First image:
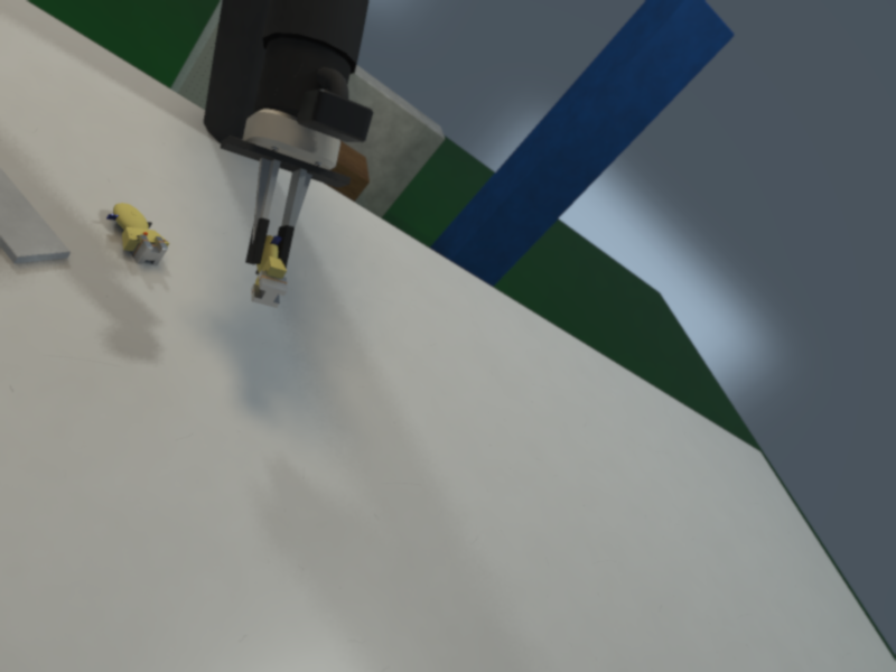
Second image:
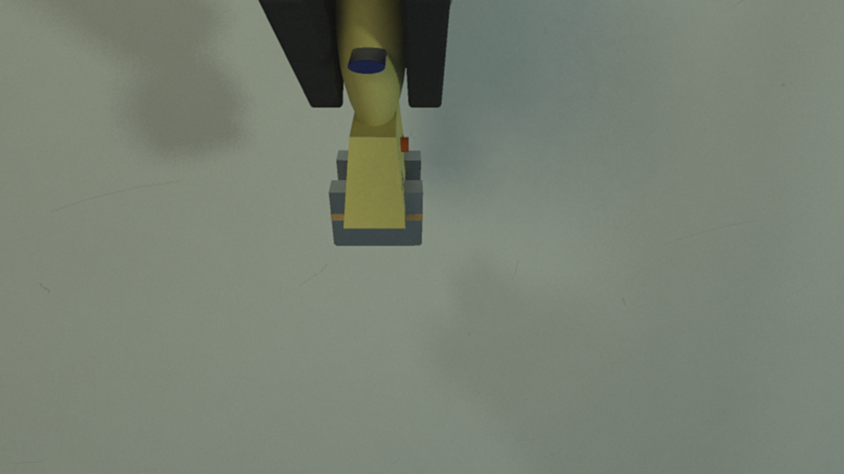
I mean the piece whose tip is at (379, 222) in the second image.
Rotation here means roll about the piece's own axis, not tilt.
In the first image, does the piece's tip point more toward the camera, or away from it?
toward

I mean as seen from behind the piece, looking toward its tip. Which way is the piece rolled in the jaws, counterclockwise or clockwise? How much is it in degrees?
counterclockwise, 2°

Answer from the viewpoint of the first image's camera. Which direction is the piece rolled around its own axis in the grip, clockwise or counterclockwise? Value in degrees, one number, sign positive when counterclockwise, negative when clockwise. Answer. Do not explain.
-2
